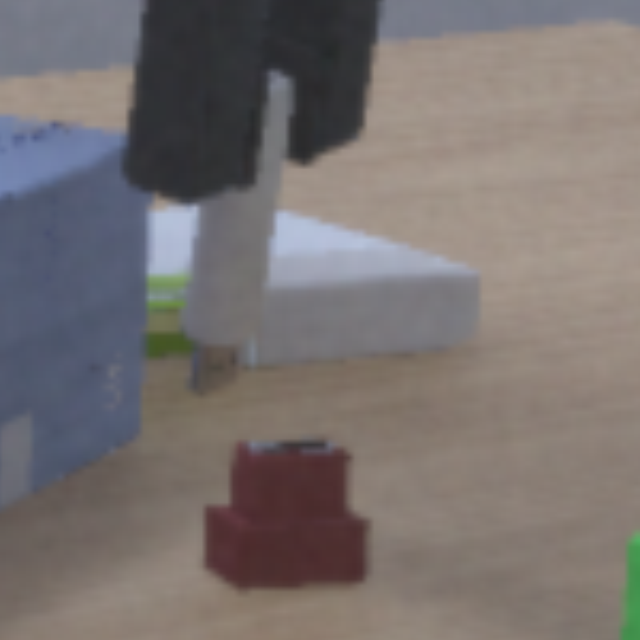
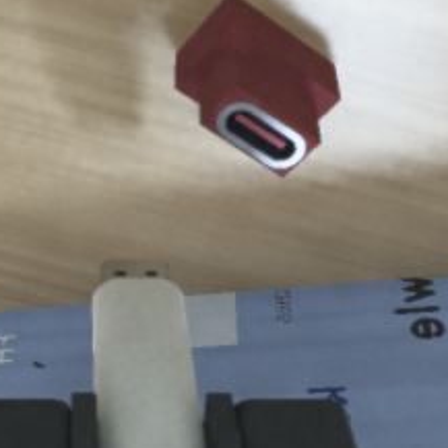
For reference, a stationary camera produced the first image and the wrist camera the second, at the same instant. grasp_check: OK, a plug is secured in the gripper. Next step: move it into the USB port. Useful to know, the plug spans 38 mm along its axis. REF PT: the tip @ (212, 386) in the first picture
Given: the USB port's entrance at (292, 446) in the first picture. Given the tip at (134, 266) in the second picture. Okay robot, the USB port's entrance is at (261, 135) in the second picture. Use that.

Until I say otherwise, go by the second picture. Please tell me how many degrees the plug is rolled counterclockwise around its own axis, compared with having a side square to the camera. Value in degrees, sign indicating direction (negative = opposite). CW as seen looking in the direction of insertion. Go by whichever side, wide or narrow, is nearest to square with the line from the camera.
-6

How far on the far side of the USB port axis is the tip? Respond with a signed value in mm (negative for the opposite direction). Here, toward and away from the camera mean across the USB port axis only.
17.8

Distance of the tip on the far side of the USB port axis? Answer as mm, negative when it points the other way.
17.8

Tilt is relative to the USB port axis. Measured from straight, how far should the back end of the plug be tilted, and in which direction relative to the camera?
8°, away from the camera

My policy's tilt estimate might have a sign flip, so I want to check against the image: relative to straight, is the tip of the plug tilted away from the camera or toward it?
The tip is tilted away from the camera.

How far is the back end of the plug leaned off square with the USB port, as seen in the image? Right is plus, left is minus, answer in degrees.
6°

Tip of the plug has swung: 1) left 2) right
1

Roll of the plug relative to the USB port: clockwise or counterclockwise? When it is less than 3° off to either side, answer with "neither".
counterclockwise

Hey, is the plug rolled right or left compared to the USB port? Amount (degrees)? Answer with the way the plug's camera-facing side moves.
left, 34°

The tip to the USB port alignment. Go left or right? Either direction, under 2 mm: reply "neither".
right

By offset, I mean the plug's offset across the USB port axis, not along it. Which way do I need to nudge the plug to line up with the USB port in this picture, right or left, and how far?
Right, 14.4 mm
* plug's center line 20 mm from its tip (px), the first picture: (235, 228)
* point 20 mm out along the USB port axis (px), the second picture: (271, 261)
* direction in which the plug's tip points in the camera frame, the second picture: [0.00, -0.61, 0.79]
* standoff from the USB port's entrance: 1.5 mm
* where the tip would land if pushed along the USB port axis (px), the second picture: (134, 258)
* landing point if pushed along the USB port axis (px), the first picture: (212, 398)
